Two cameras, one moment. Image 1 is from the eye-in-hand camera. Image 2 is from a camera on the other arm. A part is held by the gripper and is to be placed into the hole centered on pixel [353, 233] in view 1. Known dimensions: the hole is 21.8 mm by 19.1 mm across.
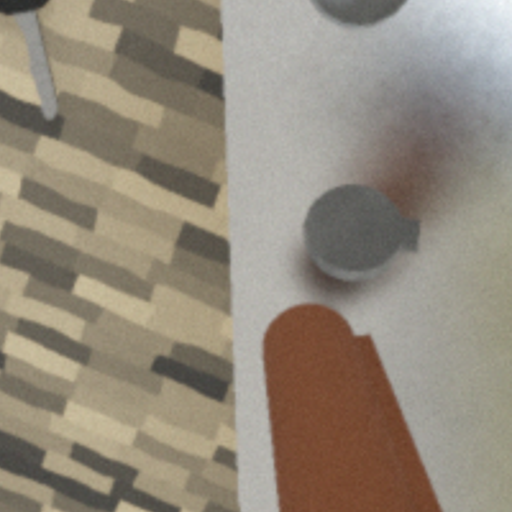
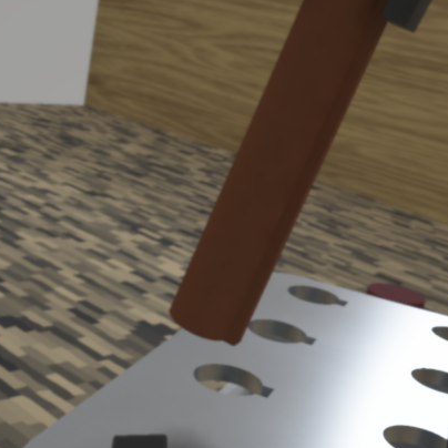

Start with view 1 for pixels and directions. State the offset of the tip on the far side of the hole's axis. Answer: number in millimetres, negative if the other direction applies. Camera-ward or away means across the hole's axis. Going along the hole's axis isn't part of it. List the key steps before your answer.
View 1: tip at (308, 346), hole at (353, 233)
View 2: tip at (198, 325), hole at (228, 379)
Let g be the gap along the axis, d the offset away from view 1's camera, and s the offset to the right in view 1
s ≈ -2.3 mm
In view 1 it looks 21.3 mm out along the axis: 0.34 g + 0.94 d + 0.02 s = 21.3
In view 2 it looks 11.6 mm out along the axis: 0.92 g - 0.35 d - 0.2 s = 11.6
Solving: g = 18.2 mm, d = 16.1 mm
=> 16.1

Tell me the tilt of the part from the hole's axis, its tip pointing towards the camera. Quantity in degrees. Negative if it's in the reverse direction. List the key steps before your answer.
Tip at (308, 346)
50 mm back along its center line: (338, 480)
If it were straight, that would be at (261, 504)
The difference has a component of 39.4 px towards the camera
At about 6.18 px/mm, that's 39.4 / 6.18 = 6.4 mm
Its rear end leans asin(6.4 / 50) = 7° that way, so its tip points away from the camera
=> -7

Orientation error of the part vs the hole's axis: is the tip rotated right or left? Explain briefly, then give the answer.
Tip at (308, 346)
50 mm back along its center line: (338, 480)
If it were straight, that would be at (261, 504)
The difference has a component of 67.8 px right
At about 7.51 px/mm, that's 67.8 / 7.51 = 9.0 mm
Its rear end leans asin(9.0 / 50) = 10° that way, so its tip points left
=> Left

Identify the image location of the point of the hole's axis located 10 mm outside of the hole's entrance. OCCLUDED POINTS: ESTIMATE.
(348, 252)

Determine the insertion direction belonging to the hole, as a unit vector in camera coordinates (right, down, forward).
[0.20, -0.44, 0.88]

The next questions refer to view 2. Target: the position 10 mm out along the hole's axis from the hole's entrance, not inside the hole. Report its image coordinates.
(234, 345)

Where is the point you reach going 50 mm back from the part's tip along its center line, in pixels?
(279, 143)

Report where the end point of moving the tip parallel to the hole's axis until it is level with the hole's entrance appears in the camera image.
(186, 391)

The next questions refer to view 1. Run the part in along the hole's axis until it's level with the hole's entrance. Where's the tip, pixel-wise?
(320, 305)
